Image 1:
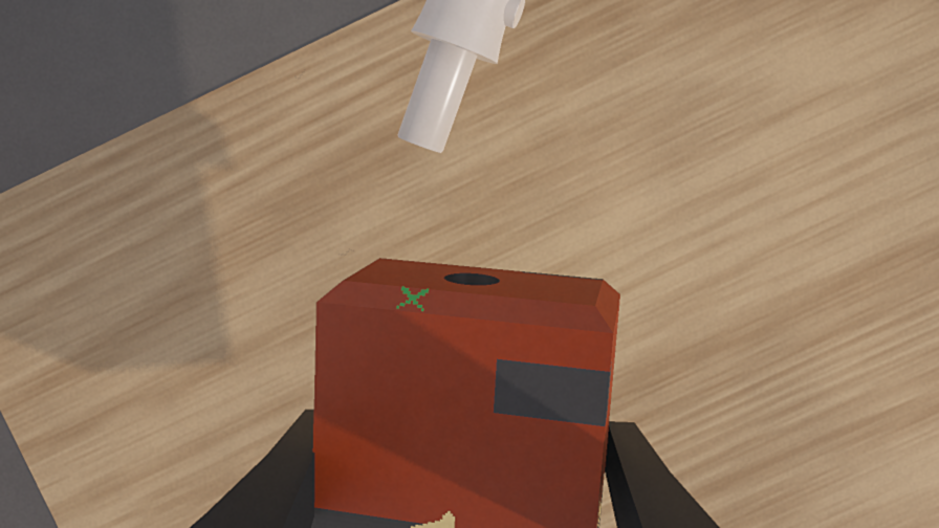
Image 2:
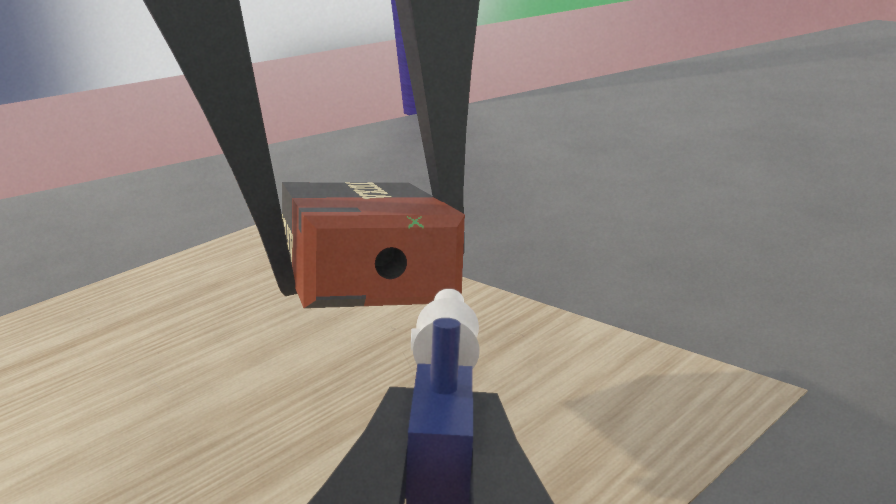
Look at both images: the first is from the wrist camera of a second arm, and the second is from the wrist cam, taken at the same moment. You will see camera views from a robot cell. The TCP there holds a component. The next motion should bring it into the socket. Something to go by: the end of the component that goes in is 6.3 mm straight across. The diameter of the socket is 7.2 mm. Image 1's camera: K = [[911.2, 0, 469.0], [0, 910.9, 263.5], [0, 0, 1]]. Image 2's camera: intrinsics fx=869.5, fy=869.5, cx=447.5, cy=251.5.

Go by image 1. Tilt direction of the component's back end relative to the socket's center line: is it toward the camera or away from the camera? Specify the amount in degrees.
Away, 2 degrees

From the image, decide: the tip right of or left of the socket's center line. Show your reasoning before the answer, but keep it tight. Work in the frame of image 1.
Tip at (419, 144), socket at (471, 279)
Gap along the axis ≈ 16.1 mm
Pushed straight in, it lands at (414, 265)
Its miss has a component of 58.1 px left
Scale that way ≈ 7.64 px/mm
Offset = 58.1 / 7.64 = 7.6 mm
Final answer: Left

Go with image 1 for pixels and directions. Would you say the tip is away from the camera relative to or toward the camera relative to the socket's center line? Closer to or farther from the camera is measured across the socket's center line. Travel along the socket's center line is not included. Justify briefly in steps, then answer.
Image 1: tip at (419, 144), socket at (471, 279)
Image 2: tip at (449, 302), socket at (391, 263)
Let g be the gap along the axis, d the offset away from image 1's camera, and s the offset to the right in image 1
s ≈ -7.6 mm
In image 1 it looks 17.1 mm out along the axis: 0.98 g + 0.22 d + 0.01 s = 17.1
In image 2 it looks 13.9 mm out along the axis: 0.29 g + 0.82 d - 0.49 s = 13.9
Solving: g = 16.0 mm, d = 6.7 mm
Final answer: Away

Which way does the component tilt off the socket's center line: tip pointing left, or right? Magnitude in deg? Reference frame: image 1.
Left, 17 degrees
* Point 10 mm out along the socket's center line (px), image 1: (476, 201)
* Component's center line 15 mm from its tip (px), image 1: (458, 34)
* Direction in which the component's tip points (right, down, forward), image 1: [-0.34, 0.93, 0.15]
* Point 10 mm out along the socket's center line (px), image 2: (400, 273)
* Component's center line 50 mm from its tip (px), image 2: (441, 420)
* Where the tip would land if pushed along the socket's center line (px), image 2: (429, 284)

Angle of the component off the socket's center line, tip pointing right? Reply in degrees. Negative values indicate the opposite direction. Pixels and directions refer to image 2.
16

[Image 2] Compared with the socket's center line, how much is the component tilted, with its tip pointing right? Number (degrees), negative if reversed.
16
